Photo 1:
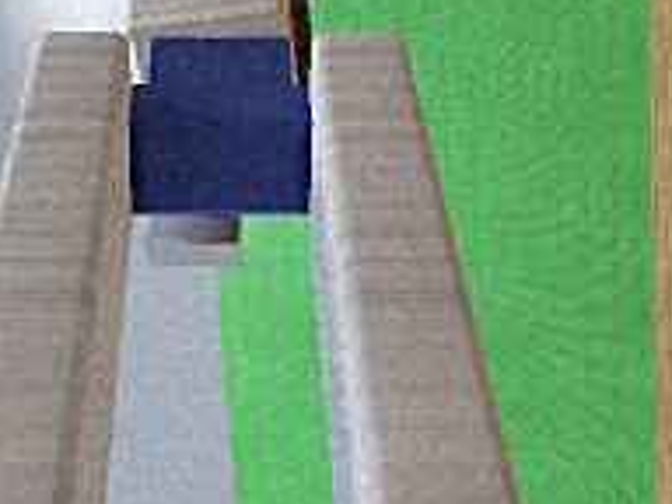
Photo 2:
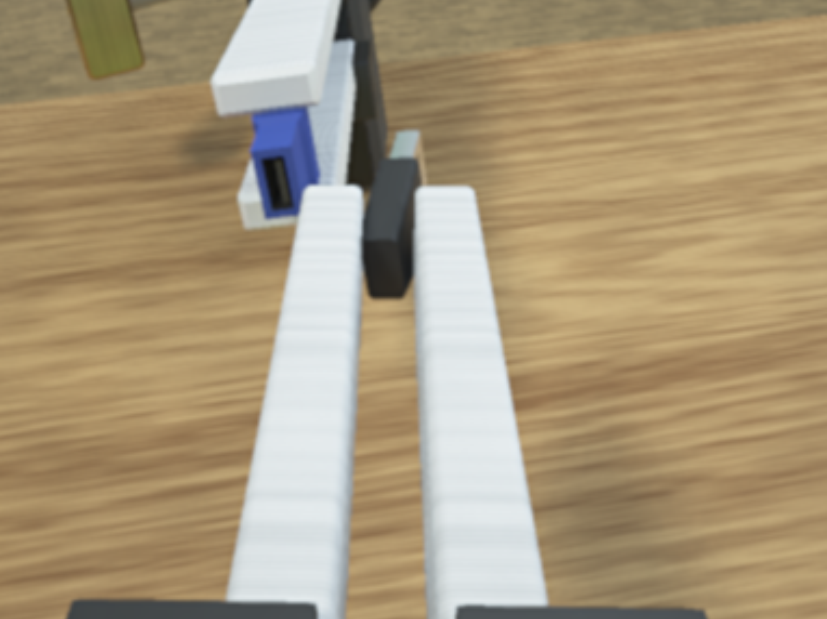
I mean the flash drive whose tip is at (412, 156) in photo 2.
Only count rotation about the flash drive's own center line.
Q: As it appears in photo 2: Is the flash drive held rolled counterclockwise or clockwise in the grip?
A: Counterclockwise
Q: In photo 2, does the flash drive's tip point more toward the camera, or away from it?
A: Away
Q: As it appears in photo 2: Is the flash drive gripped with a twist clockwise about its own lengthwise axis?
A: No
